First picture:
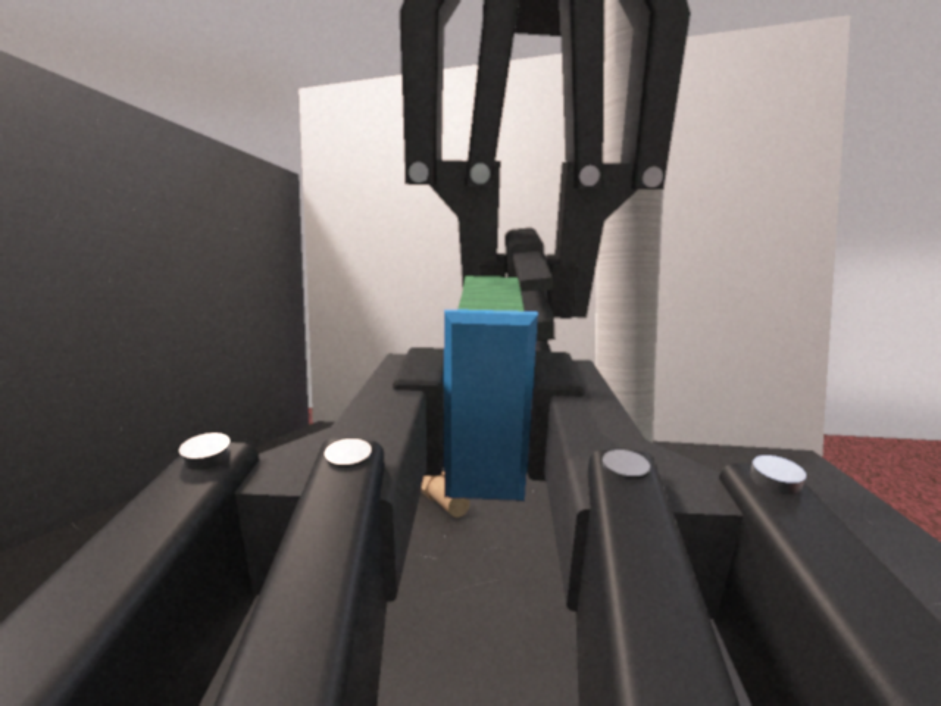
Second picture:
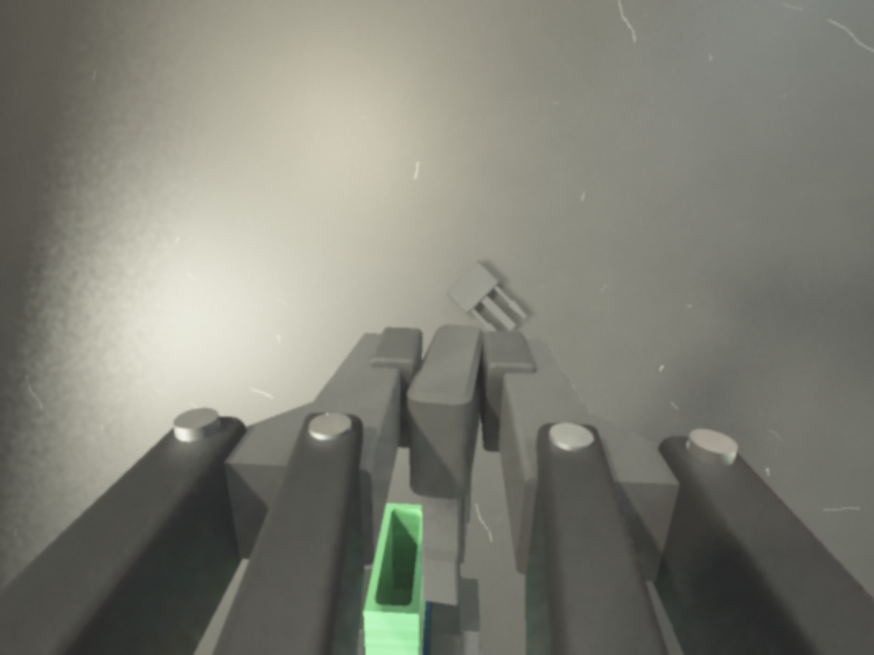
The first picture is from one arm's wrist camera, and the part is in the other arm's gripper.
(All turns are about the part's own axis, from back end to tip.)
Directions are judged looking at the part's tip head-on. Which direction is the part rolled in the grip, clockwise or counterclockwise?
counterclockwise
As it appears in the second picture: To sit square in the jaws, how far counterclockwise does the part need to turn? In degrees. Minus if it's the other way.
7
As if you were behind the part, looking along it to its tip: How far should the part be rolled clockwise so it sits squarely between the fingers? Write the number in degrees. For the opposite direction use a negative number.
-7
